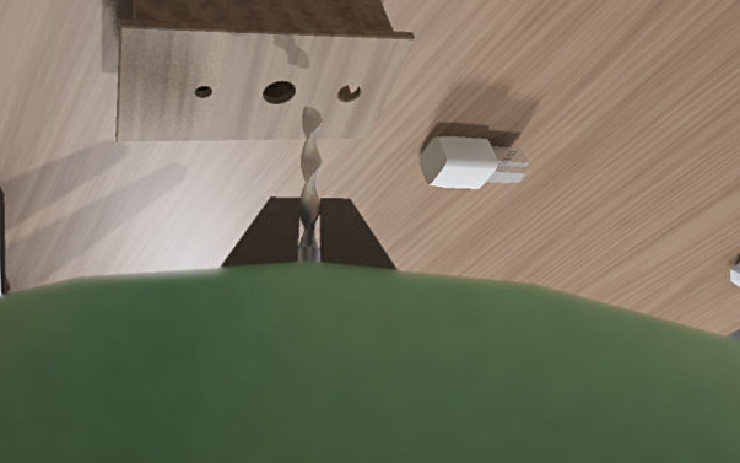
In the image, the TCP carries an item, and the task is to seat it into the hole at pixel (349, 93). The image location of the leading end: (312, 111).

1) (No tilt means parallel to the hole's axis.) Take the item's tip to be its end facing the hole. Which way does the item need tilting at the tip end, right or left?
Left

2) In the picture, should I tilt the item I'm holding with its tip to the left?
Yes

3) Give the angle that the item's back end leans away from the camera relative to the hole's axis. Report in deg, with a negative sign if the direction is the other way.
-4

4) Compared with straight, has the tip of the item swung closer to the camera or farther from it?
farther

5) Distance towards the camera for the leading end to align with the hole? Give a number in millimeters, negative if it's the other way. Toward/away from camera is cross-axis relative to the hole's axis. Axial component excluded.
-10.2

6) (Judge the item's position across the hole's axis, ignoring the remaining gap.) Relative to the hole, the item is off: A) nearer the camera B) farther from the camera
A

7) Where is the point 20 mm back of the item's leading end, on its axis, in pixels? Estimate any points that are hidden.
(310, 180)

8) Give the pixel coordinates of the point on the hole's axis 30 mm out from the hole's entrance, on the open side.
(382, 188)

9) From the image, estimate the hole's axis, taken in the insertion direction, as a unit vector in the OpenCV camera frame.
[-0.23, -0.78, 0.59]

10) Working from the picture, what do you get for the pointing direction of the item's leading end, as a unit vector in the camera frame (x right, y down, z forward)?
[0.00, -0.79, 0.61]

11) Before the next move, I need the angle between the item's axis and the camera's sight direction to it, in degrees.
48°

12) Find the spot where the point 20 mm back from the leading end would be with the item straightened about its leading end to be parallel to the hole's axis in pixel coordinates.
(332, 179)

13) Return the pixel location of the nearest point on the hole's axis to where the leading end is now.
(359, 123)

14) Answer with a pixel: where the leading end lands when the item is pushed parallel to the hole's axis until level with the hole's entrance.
(303, 79)
